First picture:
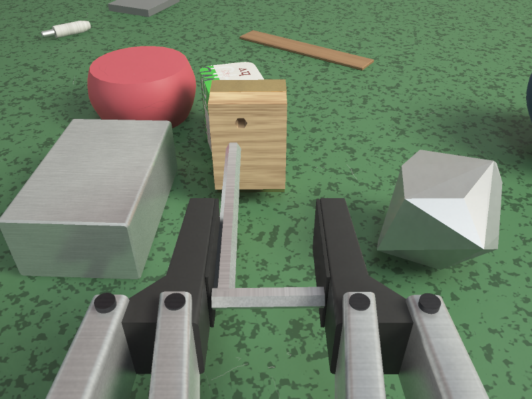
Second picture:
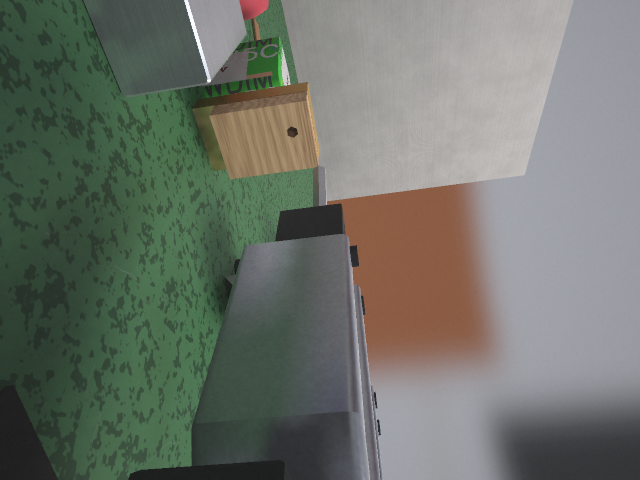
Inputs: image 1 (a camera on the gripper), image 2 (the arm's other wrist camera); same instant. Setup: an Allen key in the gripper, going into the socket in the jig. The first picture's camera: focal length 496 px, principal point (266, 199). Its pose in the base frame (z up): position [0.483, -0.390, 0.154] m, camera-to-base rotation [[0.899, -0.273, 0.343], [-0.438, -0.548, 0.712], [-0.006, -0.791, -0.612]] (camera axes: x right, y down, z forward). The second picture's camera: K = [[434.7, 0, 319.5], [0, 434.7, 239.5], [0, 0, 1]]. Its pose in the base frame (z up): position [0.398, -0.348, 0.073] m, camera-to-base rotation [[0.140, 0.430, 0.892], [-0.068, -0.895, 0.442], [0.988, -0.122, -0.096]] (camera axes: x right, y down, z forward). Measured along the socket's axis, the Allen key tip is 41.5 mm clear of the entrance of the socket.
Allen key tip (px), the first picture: (233, 147)
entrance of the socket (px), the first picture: (240, 123)
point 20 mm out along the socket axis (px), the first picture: (239, 147)
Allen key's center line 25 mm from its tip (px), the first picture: (230, 189)
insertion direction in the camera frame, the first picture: [-0.01, -0.61, 0.79]
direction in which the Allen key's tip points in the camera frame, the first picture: [-0.02, -0.61, 0.79]
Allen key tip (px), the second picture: (319, 170)
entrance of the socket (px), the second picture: (292, 132)
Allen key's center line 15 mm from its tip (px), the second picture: (319, 191)
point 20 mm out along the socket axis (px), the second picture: (290, 151)
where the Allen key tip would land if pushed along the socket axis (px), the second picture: (319, 126)
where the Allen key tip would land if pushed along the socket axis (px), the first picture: (238, 95)
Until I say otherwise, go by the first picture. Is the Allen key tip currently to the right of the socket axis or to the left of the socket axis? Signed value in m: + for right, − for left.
-0.0021
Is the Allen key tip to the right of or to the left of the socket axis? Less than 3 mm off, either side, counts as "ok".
ok
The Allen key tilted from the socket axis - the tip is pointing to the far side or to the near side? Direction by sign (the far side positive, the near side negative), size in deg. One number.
0
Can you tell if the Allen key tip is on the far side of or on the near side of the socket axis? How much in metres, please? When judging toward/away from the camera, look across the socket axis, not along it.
near side, 0.0130 m
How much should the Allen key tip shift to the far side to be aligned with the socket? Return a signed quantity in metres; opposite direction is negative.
+0.0130
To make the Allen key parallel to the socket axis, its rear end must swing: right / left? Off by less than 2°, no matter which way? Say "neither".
neither
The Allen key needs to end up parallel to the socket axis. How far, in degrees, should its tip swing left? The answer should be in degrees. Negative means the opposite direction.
-1
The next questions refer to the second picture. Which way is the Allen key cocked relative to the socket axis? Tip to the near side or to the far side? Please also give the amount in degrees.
near side, 1°
